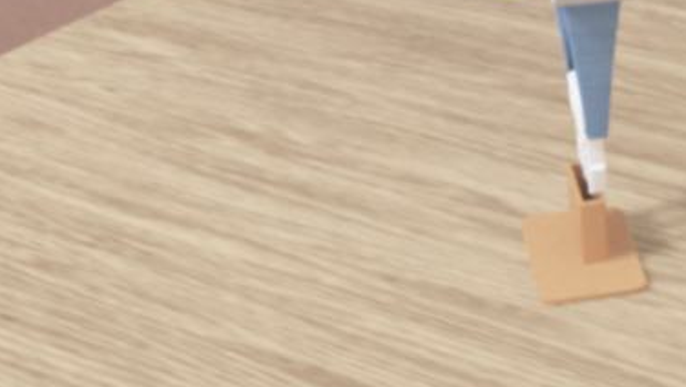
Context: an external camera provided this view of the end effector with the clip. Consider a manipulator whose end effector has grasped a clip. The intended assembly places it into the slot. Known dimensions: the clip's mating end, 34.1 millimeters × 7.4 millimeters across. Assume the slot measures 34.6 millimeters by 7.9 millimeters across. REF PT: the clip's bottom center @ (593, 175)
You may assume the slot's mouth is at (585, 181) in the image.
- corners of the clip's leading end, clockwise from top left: (579, 160), (596, 158), (607, 191), (590, 193)
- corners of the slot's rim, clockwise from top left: (570, 164), (588, 162), (600, 199), (582, 202)
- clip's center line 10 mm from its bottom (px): (591, 155)
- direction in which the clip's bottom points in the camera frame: [0.06, 0.85, 0.52]
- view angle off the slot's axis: 61°
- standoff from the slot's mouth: 2 mm
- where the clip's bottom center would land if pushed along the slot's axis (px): (593, 179)

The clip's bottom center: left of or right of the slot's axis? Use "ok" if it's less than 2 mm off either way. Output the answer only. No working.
right

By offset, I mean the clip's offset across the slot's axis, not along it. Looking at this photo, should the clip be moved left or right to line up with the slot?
It should be moved left.
